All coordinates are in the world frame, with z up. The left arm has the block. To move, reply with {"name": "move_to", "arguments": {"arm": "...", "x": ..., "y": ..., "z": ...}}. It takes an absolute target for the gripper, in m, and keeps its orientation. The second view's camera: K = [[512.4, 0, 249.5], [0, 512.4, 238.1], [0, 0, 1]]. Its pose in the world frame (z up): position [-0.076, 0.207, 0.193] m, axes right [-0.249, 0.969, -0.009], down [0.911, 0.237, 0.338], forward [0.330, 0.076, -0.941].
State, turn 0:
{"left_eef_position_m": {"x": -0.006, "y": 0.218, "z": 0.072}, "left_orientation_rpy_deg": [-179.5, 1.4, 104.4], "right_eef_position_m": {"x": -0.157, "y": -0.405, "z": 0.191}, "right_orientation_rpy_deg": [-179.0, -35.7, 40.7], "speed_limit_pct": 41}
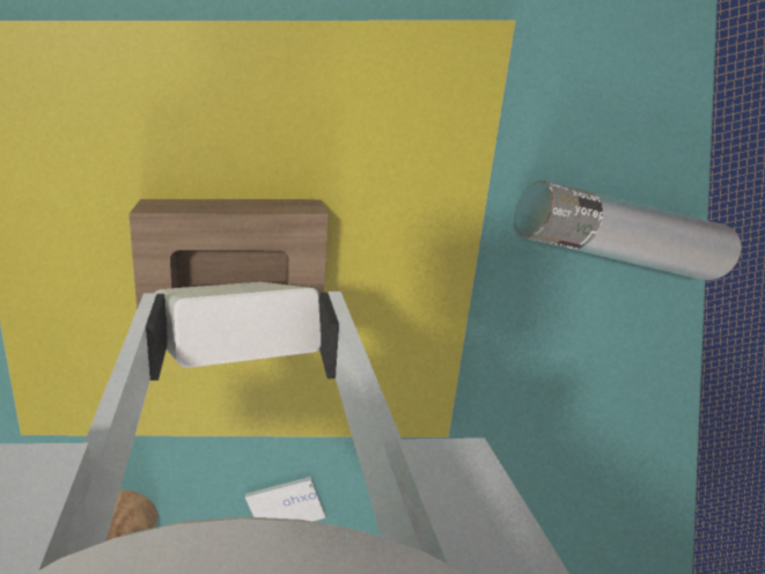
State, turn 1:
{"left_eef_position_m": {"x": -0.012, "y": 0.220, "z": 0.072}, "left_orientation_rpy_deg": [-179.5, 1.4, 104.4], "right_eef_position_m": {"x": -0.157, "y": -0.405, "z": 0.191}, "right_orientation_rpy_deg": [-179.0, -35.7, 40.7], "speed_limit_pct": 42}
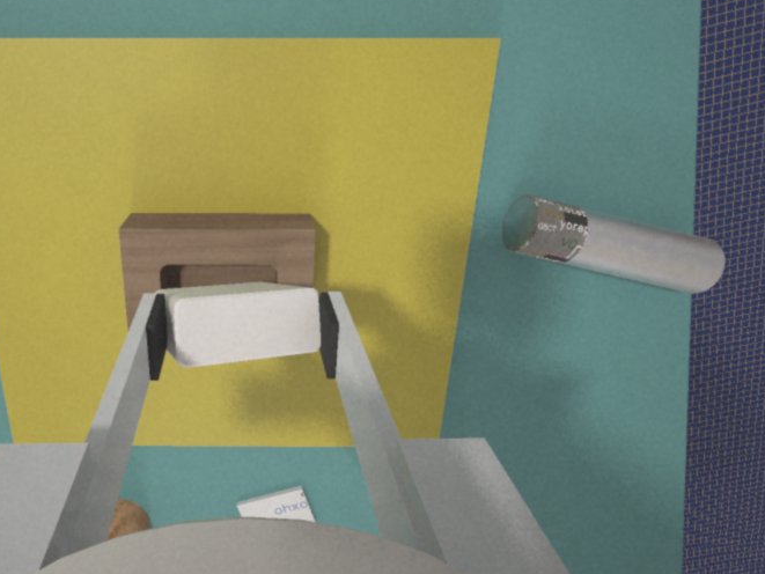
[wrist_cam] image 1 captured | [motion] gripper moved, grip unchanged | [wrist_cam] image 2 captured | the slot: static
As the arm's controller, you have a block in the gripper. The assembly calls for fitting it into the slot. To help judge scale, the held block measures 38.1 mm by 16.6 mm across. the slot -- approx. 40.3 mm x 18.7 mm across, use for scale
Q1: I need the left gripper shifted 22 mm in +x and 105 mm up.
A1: {"name": "move_to", "arguments": {"arm": "left", "x": 0.010, "y": 0.220, "z": 0.177}}
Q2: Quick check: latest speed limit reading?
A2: 42%
